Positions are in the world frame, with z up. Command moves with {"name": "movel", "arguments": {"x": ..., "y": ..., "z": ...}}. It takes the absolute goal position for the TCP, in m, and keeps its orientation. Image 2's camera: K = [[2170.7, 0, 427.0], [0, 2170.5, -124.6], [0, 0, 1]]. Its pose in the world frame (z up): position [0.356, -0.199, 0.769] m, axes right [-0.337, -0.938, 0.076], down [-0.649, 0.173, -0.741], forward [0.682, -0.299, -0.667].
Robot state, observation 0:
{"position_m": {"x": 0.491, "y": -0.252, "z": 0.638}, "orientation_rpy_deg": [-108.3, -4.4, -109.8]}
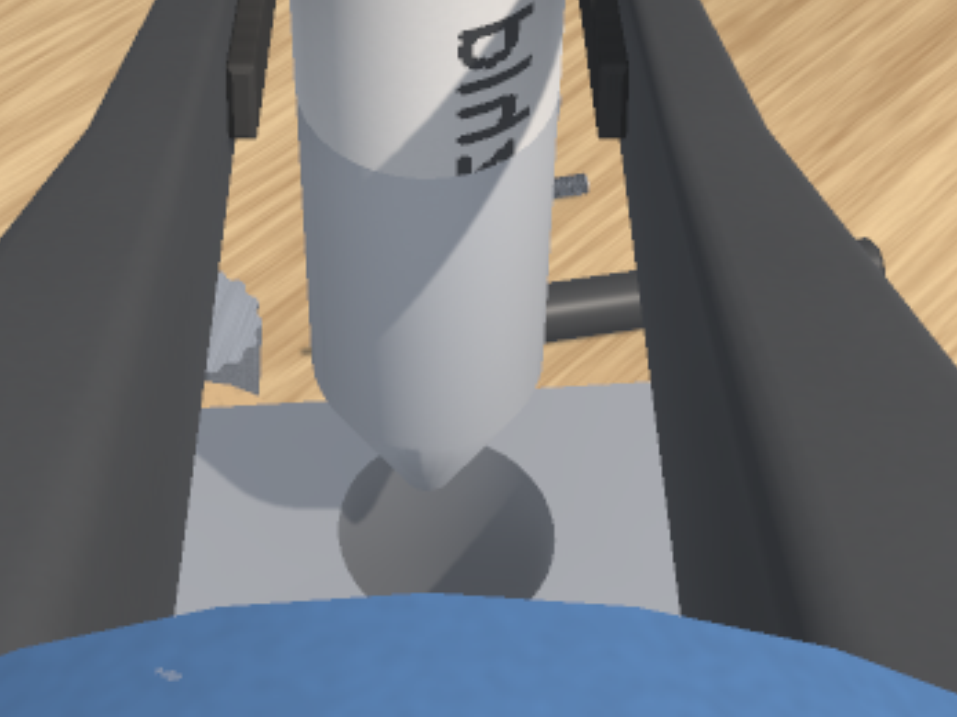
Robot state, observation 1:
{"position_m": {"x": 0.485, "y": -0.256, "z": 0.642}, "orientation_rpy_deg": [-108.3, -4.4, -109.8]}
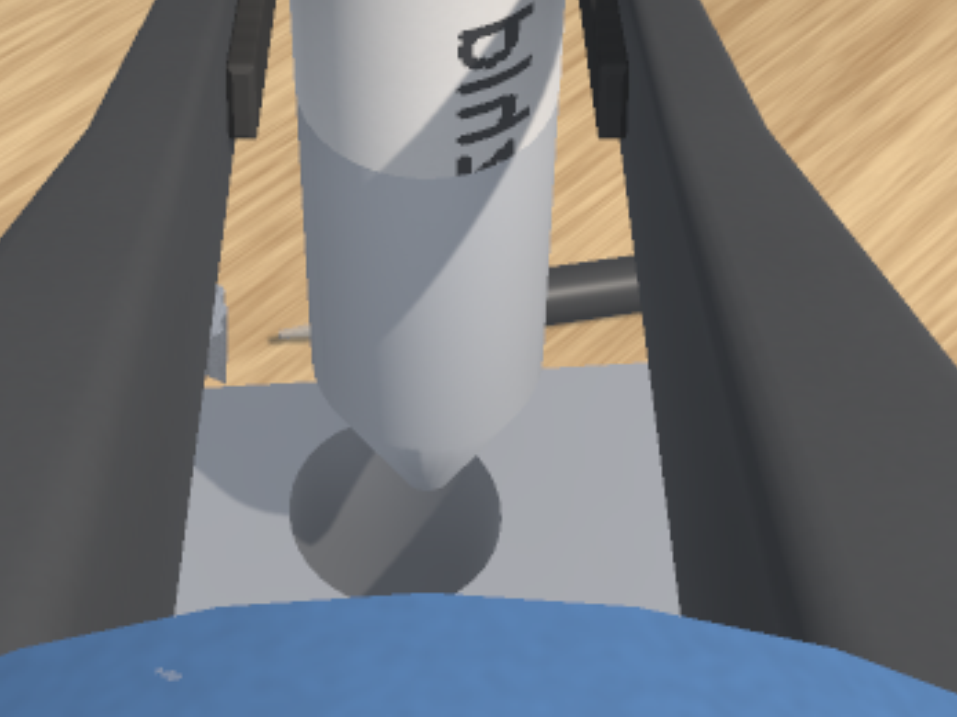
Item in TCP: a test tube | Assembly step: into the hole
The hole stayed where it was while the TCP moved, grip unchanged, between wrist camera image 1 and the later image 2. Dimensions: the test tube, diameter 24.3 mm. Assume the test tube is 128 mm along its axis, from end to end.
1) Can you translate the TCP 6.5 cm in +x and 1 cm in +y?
{"name": "movel", "arguments": {"x": 0.550, "y": -0.246, "z": 0.642}}

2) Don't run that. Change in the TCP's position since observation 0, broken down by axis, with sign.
{"x": -0.006, "y": -0.004, "z": 0.004}
